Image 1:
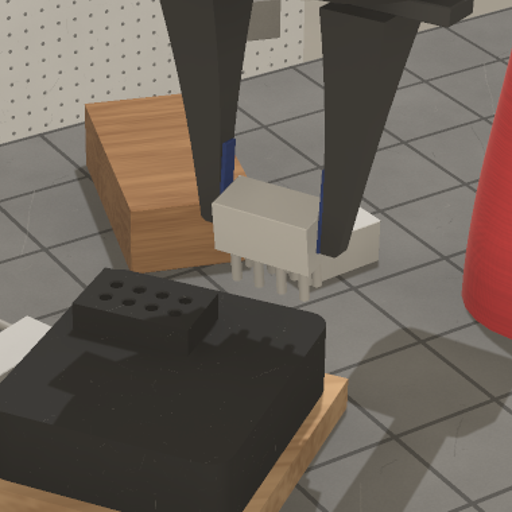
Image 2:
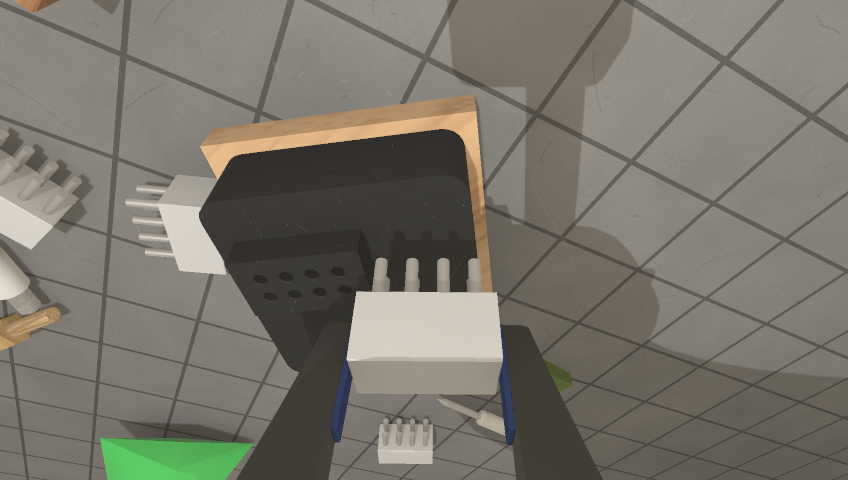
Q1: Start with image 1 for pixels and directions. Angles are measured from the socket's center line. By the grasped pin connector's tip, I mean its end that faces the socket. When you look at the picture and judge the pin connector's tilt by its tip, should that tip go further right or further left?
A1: The tip should go further left.
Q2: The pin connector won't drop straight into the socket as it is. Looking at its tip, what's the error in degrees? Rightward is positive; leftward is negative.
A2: +3.9°
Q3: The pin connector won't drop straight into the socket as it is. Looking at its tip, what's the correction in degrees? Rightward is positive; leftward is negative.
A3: -3.9°
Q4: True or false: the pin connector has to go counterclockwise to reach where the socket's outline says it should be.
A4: True.
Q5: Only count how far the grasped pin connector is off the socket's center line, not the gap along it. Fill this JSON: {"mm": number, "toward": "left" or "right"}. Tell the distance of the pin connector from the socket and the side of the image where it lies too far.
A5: {"mm": 41.3, "toward": "right"}
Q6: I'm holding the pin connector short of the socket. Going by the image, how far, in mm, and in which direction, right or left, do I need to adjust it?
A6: 41.3 mm, left
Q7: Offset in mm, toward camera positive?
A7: 5.8 mm
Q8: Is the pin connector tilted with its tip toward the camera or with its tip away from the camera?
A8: It's tilted 5.2° with its tip away from the camera.
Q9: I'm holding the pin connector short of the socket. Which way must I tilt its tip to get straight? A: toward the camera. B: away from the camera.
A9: A
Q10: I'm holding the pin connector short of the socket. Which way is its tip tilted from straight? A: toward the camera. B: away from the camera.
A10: B
